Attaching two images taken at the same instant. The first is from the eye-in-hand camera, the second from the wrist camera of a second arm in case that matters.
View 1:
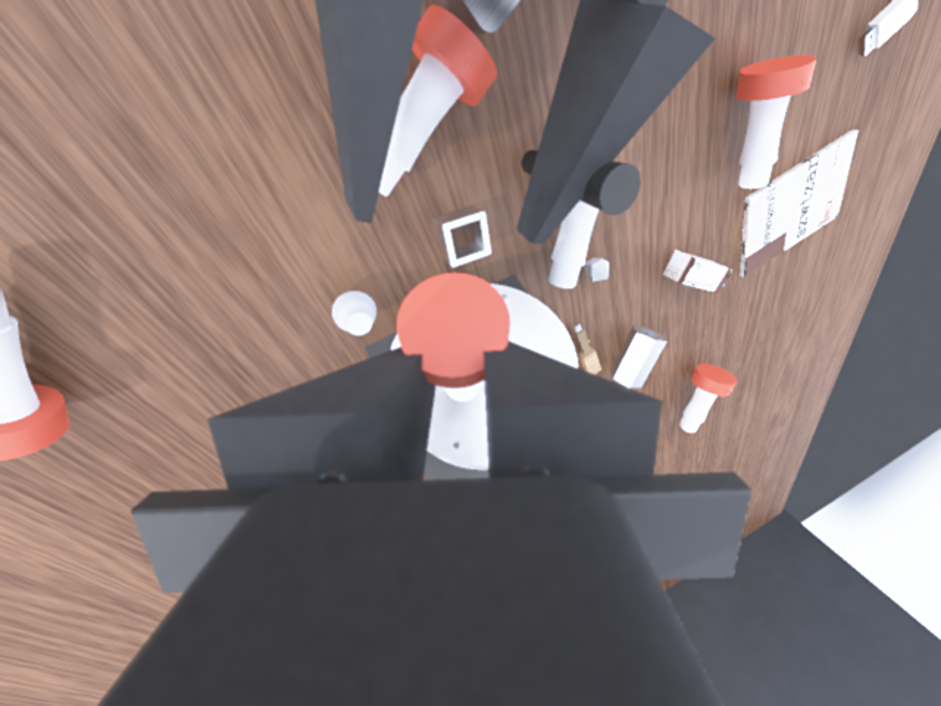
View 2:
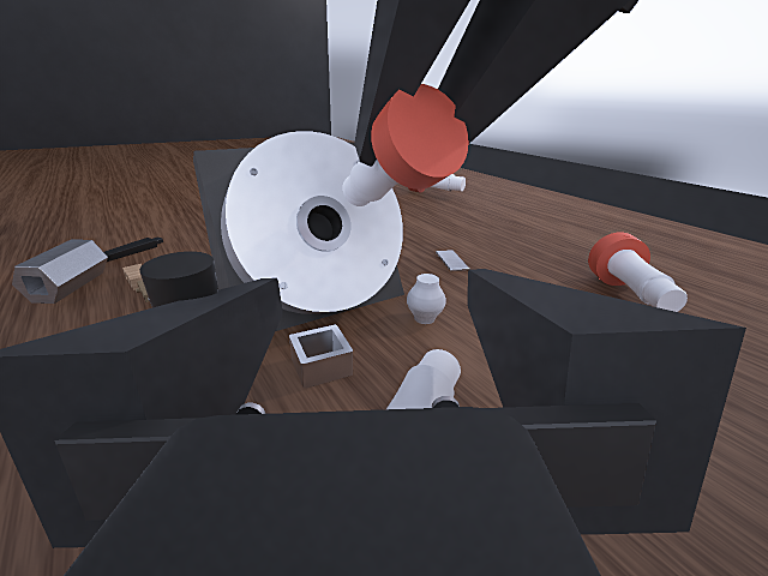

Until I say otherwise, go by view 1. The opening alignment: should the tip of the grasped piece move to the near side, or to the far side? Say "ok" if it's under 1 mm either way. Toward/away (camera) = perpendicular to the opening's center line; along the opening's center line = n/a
Far side

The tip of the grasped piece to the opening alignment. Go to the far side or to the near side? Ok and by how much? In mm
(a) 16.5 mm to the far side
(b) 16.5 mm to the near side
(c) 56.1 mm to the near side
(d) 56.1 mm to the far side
a

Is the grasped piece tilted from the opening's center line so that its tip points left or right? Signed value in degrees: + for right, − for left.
-0.5

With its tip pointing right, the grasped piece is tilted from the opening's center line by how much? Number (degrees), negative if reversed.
-0.5

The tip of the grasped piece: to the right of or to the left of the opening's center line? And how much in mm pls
Left, 10.4 mm
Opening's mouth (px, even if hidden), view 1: [481, 361]
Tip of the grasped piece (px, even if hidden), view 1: [462, 383]
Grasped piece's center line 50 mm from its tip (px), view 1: [457, 346]
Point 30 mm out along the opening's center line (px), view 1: [480, 340]
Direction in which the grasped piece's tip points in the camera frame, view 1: [0.03, 0.35, 0.94]
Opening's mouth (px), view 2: [325, 222]
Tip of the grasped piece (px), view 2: [357, 191]
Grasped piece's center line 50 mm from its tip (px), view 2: [402, 153]
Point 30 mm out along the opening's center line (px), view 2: [345, 207]
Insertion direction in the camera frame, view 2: [-0.46, 0.11, 0.88]
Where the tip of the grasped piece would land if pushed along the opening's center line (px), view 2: [345, 200]
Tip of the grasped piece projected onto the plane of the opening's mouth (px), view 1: [464, 392]

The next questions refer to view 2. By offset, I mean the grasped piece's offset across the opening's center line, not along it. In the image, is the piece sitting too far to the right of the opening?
Yes

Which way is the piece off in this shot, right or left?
It's off to the right.
